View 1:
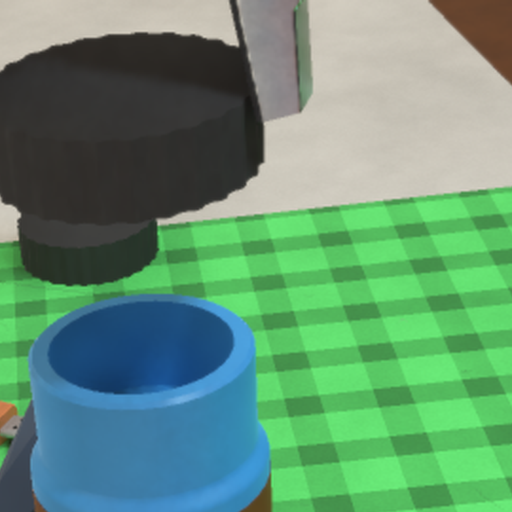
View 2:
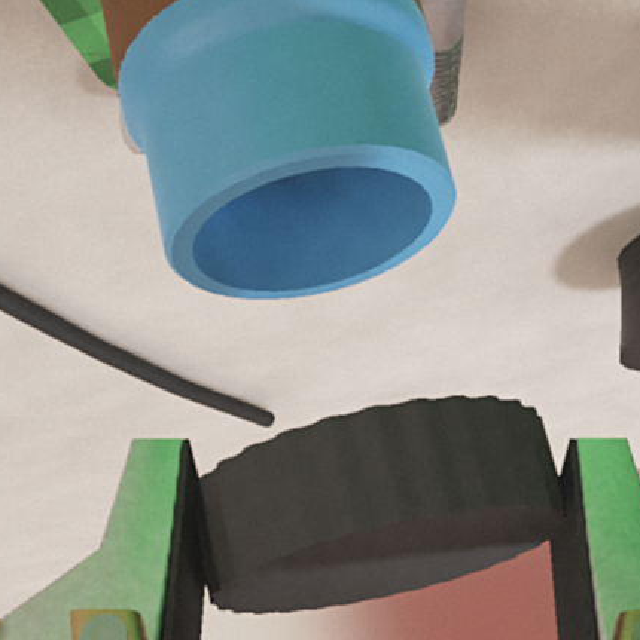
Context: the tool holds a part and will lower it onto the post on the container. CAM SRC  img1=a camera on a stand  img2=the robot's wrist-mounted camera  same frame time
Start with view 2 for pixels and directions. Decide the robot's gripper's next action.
It's lined up and straight, so guide it straight on.

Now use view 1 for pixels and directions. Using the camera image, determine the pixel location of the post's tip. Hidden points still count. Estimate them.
(140, 345)

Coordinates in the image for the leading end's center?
(125, 163)

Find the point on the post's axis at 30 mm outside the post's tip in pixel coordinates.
(125, 164)

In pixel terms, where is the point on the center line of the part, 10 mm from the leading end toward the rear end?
(120, 96)

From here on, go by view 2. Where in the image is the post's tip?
(313, 234)

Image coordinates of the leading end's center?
(367, 465)

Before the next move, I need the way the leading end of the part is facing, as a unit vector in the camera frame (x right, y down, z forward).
[-0.22, -0.93, 0.30]

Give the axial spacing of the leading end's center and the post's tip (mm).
30.1

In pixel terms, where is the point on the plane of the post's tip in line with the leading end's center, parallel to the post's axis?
(313, 233)

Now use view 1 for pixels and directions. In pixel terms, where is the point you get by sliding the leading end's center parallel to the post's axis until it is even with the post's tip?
(140, 345)

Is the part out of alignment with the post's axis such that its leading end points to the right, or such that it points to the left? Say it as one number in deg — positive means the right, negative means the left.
0
